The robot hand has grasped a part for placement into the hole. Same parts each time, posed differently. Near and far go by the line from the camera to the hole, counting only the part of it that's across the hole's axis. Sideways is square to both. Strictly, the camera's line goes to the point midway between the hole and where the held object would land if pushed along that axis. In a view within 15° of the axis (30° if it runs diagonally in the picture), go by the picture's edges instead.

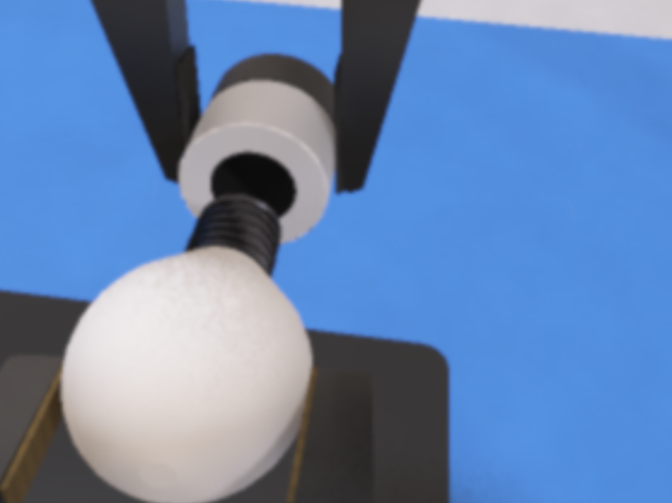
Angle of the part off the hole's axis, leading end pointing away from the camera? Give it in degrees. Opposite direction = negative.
0
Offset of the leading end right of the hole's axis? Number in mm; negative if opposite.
0
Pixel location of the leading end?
(240, 227)
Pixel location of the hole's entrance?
(253, 188)
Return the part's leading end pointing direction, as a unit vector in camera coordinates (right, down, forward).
[0.02, -0.53, 0.85]

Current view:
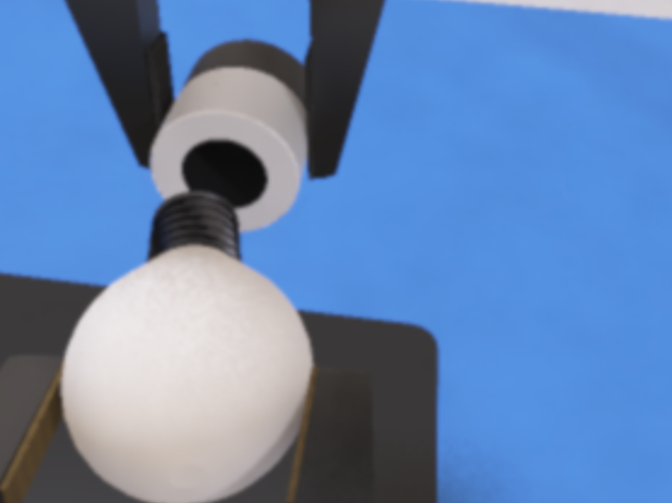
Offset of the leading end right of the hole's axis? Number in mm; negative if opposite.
-2
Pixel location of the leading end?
(195, 223)
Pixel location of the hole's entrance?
(224, 175)
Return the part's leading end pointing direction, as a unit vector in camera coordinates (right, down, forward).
[-0.19, -0.55, 0.81]

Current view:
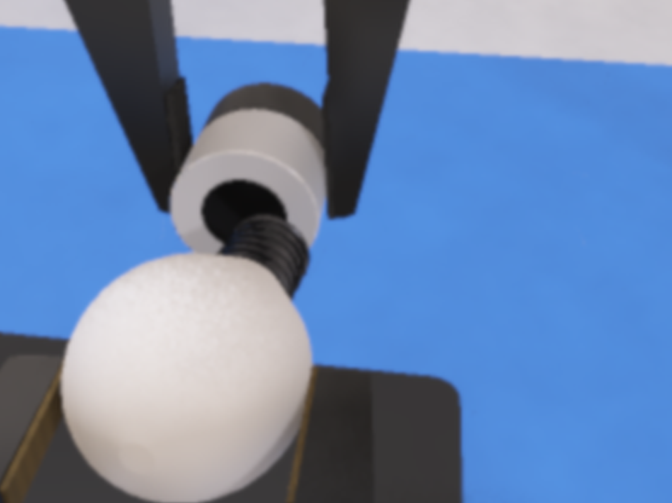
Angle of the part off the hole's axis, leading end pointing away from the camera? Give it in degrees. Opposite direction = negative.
+3
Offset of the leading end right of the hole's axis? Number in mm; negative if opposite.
+6
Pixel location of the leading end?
(271, 250)
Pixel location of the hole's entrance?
(244, 215)
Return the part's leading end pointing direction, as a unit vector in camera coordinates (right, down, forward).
[0.16, -0.40, 0.90]

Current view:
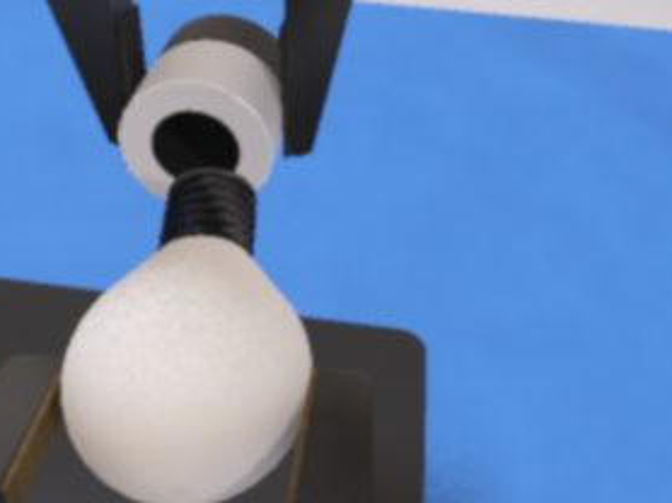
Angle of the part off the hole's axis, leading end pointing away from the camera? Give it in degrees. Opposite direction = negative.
-9
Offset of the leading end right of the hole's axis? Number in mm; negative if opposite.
+5
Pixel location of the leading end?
(213, 195)
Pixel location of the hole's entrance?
(195, 149)
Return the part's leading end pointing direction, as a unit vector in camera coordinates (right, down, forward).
[-0.08, -0.70, 0.71]

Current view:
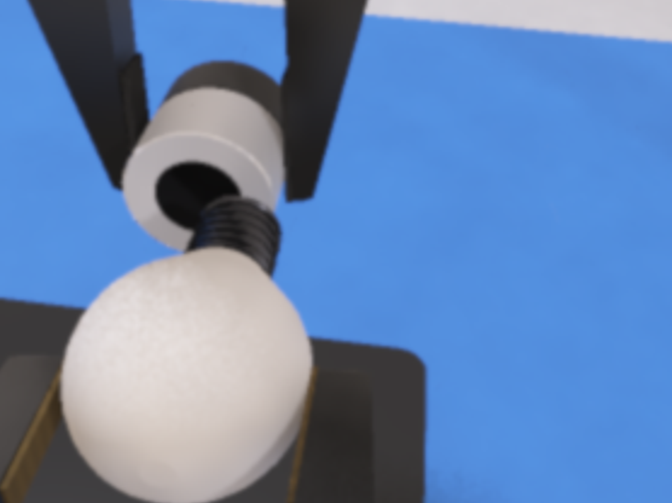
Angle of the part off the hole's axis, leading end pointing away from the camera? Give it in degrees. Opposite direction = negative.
+1
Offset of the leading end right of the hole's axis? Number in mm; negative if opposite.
+8
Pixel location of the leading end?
(240, 229)
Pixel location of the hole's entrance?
(198, 197)
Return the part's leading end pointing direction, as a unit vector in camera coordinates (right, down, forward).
[0.02, -0.52, 0.86]

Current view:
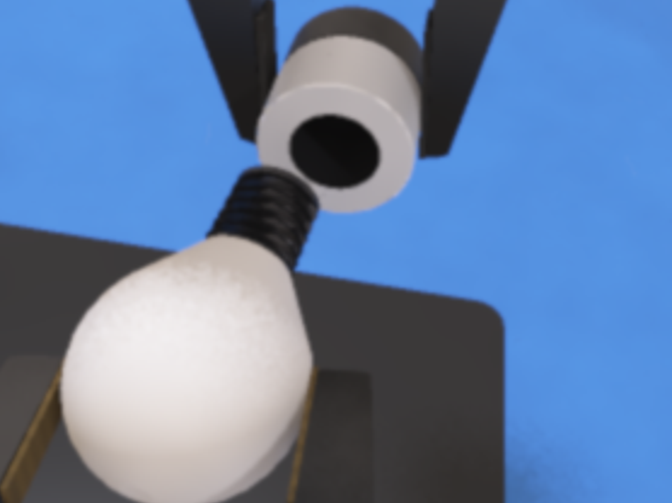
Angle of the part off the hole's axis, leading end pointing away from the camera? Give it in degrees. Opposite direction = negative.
-15
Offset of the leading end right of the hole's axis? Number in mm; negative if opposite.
-6
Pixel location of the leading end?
(279, 193)
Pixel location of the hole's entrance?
(334, 152)
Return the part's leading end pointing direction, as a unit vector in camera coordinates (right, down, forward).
[0.25, -0.72, 0.65]

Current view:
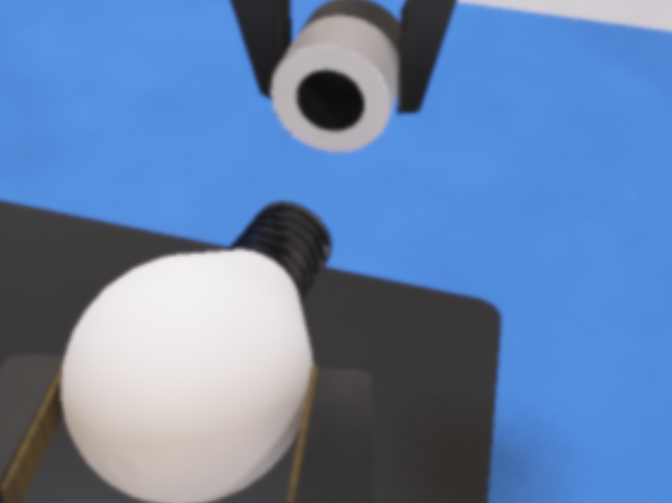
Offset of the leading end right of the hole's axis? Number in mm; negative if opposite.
+4
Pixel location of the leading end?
(294, 235)
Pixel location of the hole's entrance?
(330, 101)
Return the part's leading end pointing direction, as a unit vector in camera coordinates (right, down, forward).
[0.29, -0.49, 0.82]

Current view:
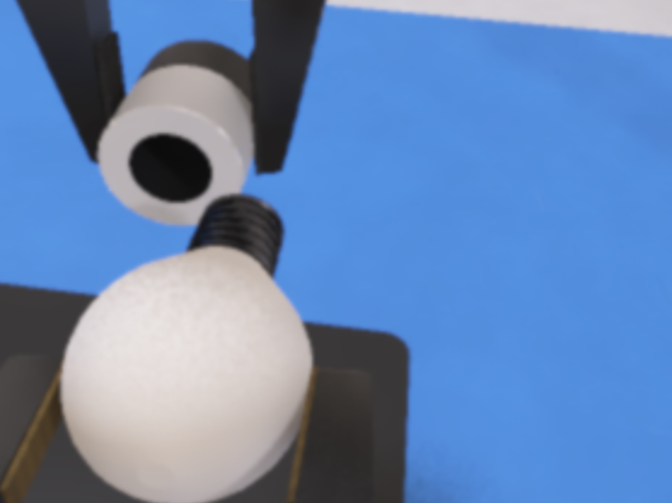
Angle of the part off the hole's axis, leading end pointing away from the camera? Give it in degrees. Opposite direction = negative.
-1
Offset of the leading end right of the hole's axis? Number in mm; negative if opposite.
+15
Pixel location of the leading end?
(243, 226)
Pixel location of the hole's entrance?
(170, 169)
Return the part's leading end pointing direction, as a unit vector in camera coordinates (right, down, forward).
[0.04, -0.53, 0.85]
